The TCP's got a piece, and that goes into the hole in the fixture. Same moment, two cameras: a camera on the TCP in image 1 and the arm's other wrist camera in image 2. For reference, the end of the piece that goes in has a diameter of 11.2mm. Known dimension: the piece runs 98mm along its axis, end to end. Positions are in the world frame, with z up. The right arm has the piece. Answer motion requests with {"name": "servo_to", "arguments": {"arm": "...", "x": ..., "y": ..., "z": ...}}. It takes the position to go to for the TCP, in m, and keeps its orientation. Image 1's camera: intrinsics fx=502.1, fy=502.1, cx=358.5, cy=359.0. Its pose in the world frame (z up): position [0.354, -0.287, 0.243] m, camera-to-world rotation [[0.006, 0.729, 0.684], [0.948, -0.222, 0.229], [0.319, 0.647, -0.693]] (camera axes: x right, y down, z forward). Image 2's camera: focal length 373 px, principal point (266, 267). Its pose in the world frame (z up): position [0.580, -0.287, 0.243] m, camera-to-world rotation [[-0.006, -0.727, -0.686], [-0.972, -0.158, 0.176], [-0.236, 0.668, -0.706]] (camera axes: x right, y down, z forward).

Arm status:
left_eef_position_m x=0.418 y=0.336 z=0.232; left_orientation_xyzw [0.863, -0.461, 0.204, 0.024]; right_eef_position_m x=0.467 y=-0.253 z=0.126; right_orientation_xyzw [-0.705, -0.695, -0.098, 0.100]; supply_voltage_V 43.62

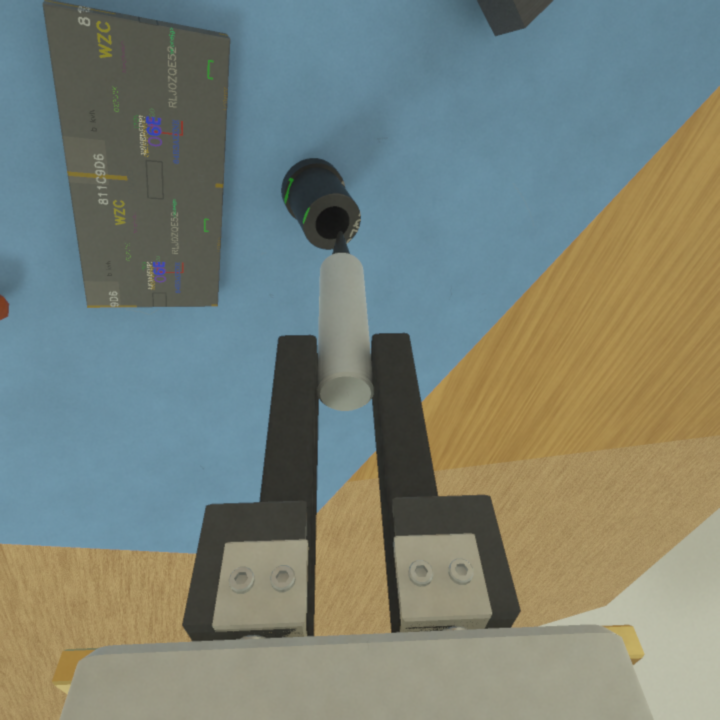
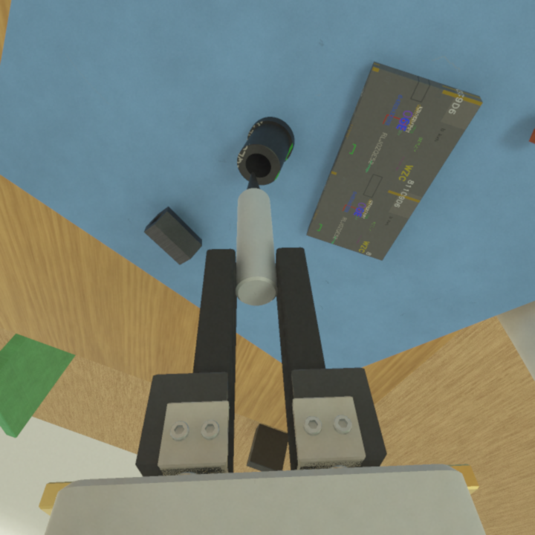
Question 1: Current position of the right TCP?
x=0.467 y=-0.253 z=0.126

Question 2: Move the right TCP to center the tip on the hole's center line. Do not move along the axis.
{"name": "servo_to", "arguments": {"arm": "right", "x": 0.467, "y": -0.254, "z": 0.126}}

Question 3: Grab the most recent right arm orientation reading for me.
[-0.705, -0.695, -0.098, 0.100]

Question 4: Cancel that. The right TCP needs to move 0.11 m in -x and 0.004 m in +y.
{"name": "servo_to", "arguments": {"arm": "right", "x": 0.357, "y": -0.249, "z": 0.126}}
